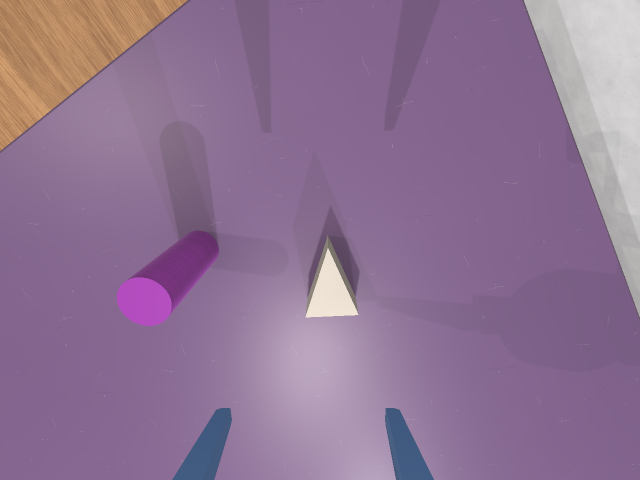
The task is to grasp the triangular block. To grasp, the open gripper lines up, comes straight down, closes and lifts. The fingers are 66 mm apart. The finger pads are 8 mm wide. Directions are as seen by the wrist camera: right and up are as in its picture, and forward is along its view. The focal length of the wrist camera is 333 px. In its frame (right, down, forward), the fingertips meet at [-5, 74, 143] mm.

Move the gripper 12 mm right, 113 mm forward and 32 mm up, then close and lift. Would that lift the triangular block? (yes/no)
yes
